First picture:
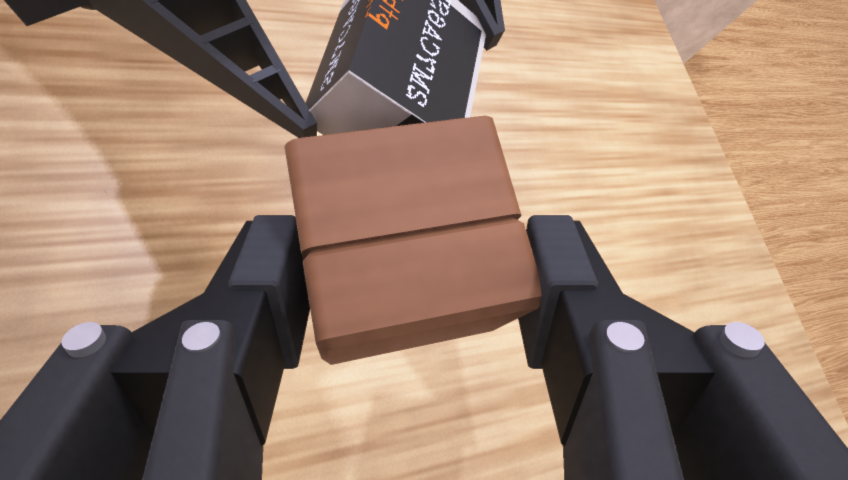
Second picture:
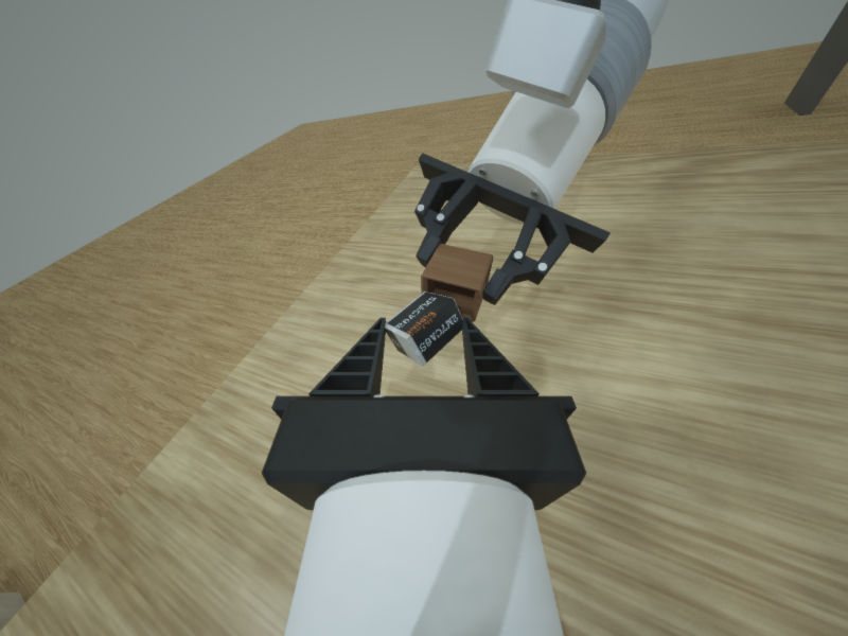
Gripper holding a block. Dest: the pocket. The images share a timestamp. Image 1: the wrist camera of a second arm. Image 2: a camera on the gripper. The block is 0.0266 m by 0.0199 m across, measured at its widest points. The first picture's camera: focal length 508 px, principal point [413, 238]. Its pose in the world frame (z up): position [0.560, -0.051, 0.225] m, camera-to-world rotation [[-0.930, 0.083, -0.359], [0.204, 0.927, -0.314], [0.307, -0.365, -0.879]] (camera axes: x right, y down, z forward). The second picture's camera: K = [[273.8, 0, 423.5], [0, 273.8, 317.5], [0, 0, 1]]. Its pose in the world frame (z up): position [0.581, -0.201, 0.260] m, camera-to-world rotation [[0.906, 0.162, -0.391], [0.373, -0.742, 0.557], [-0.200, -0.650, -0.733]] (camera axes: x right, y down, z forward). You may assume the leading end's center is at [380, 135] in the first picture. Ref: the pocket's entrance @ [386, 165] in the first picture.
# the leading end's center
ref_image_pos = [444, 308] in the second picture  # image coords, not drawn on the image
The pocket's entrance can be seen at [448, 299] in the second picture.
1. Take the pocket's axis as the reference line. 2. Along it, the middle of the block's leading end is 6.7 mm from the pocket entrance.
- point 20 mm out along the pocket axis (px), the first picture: [366, 76]
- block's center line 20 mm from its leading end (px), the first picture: [401, 60]
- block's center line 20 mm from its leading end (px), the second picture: [420, 329]
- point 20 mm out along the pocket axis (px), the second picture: [437, 324]
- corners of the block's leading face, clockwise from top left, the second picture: [424, 291], [453, 298], [466, 326], [437, 316]
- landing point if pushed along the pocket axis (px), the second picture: [448, 300]
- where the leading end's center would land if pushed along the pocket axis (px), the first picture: [386, 165]
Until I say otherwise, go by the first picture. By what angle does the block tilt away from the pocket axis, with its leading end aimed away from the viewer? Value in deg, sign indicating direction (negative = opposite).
-11
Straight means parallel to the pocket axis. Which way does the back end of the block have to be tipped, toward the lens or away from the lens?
Toward the lens
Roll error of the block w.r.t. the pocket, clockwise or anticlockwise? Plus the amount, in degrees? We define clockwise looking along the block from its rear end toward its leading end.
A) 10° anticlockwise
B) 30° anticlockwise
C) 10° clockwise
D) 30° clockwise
B
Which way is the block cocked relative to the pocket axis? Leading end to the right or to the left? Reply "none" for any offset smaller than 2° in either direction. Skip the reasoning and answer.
left
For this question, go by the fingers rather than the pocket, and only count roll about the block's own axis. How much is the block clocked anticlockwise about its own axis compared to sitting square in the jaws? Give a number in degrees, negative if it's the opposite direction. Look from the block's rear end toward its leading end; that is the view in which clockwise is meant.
35
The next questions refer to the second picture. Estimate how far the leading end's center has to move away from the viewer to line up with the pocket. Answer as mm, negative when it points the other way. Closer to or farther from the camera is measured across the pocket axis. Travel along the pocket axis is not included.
-0.4
